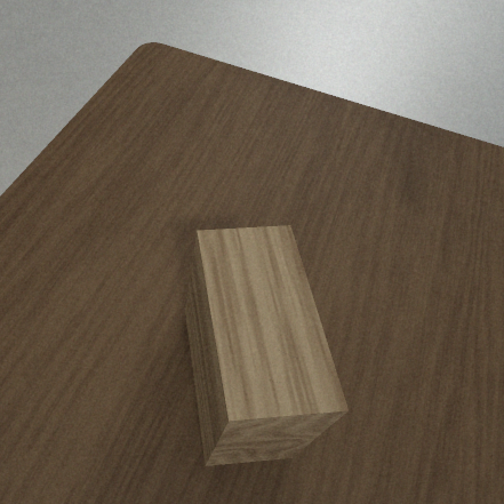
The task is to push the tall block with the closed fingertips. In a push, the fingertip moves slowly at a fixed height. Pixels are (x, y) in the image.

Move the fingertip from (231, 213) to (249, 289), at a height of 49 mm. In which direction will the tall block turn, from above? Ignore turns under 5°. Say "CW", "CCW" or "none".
none
